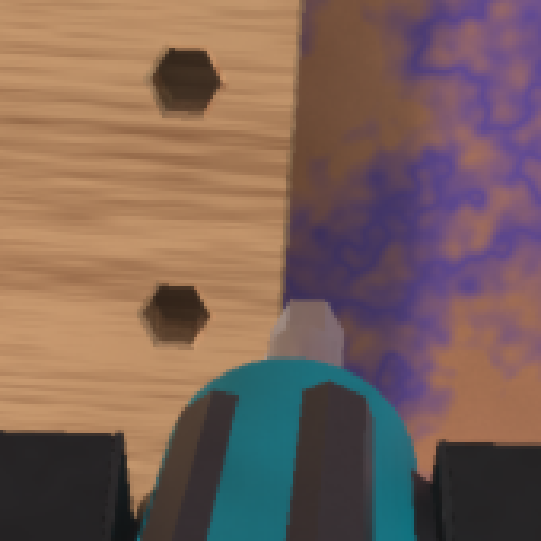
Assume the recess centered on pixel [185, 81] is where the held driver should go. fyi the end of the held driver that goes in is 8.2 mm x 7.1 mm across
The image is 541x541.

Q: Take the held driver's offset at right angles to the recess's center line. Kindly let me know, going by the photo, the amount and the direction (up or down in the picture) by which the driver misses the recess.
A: Down, 25.3 mm
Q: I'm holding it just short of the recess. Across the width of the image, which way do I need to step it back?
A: To the left.
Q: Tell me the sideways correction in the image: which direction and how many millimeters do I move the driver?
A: Left, 15.0 mm
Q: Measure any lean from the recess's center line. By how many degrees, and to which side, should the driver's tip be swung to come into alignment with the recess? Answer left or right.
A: 2.9 degrees, left
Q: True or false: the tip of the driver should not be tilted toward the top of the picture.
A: True
